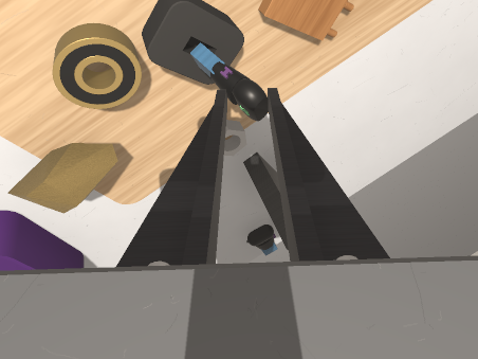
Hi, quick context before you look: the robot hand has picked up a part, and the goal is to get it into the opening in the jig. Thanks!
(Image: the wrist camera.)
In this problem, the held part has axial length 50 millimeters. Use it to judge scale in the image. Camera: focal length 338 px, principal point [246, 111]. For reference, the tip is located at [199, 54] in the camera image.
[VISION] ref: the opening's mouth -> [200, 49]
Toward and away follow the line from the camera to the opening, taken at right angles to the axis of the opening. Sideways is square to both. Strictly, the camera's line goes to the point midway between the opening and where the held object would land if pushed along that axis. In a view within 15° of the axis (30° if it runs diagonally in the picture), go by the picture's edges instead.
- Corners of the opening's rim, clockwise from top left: [191, 36], [216, 49], [208, 62], [182, 50]
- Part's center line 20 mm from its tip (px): [223, 75]
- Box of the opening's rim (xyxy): [182, 36, 216, 62]
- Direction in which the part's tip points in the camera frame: [-0.71, -0.63, 0.32]
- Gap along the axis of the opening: 5.4 mm
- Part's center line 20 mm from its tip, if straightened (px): [208, 72]
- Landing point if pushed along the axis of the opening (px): [196, 50]

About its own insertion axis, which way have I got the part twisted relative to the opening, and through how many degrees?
Clockwise, through 28 degrees.

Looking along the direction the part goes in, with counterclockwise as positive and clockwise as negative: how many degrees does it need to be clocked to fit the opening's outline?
28°

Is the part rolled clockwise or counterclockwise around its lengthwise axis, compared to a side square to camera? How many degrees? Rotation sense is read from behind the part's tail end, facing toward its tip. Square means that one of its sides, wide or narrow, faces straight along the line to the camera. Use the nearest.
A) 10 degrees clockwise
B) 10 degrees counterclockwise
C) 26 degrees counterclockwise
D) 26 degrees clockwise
A

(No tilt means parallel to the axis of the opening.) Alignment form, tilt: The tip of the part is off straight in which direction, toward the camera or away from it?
The tip is off straight by 27° toward the camera.

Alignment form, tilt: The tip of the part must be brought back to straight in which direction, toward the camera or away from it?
The tip must be brought back 27° away from the camera.

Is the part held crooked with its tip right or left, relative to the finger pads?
Left

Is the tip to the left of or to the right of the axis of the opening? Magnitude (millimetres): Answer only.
1.8 mm left

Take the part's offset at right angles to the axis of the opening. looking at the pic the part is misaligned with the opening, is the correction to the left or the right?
to the right

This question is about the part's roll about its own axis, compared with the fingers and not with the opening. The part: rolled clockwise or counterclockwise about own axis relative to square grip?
Counterclockwise

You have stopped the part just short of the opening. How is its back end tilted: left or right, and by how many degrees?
Right, 17°
